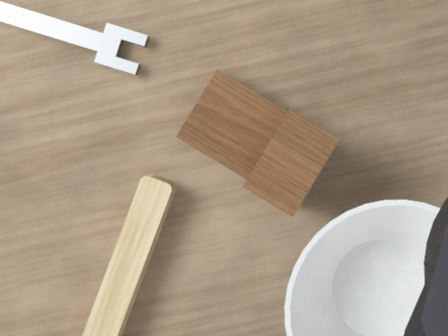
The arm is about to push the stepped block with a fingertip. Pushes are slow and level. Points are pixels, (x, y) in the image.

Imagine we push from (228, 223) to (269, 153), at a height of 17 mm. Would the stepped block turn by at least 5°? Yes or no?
No
